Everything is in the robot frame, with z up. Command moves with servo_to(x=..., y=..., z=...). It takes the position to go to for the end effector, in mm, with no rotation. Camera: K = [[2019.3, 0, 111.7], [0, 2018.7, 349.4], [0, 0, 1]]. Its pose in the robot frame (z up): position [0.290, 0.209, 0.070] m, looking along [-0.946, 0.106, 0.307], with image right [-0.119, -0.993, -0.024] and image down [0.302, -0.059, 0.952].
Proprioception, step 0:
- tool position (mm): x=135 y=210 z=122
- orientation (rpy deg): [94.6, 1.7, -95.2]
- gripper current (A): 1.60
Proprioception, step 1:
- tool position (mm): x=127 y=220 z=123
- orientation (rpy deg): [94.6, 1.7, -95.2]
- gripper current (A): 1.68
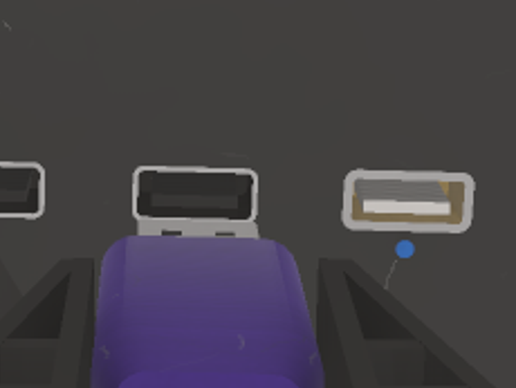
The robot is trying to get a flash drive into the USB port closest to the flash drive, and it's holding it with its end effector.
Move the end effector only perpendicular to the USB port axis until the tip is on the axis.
servo_to(x=127, y=220, z=123)

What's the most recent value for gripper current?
1.68 A

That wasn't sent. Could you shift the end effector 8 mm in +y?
servo_to(x=127, y=228, z=123)
